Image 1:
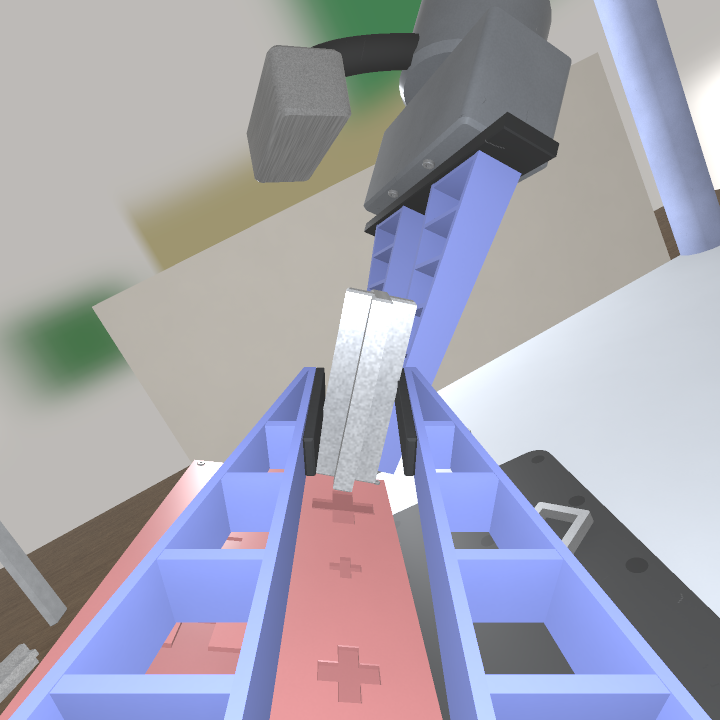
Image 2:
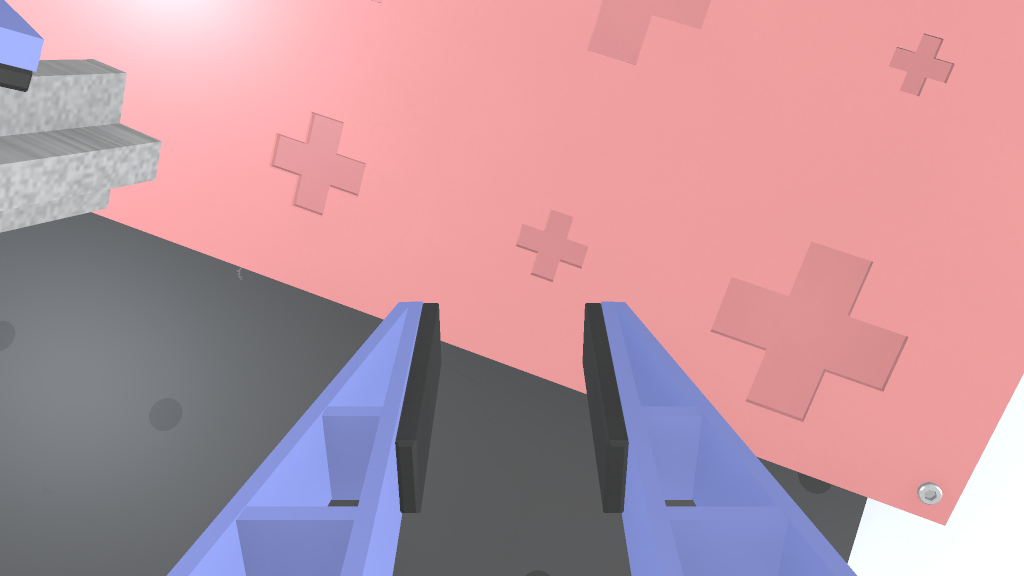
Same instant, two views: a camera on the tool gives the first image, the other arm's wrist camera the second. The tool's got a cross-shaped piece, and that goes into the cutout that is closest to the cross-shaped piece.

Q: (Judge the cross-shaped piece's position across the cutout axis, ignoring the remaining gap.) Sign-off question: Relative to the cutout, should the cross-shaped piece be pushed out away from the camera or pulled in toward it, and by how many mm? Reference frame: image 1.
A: Out away from the camera, 2.0 mm
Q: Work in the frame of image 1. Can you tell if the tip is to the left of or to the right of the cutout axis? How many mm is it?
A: left, 11.2 mm
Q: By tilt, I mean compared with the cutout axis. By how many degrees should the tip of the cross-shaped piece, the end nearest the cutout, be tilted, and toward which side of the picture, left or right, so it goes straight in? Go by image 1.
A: 4° to the right
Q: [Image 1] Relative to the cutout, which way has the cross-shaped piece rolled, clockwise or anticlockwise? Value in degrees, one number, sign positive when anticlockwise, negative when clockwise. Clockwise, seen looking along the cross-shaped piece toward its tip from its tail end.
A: -2
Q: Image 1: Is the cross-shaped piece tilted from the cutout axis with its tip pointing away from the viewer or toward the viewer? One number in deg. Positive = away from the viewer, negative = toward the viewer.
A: 5
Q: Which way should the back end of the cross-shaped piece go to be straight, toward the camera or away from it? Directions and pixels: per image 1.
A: Away from the camera, by 5°.
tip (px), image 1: [343, 474]
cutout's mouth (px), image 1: [349, 672]
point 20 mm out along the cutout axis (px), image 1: [358, 618]
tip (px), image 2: [104, 135]
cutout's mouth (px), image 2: [316, 165]
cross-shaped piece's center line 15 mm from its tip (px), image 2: [6, 147]
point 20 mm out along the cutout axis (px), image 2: [270, 176]
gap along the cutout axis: 67.9 mm
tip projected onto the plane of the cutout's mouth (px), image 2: [325, 111]
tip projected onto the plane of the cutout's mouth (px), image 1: [314, 671]
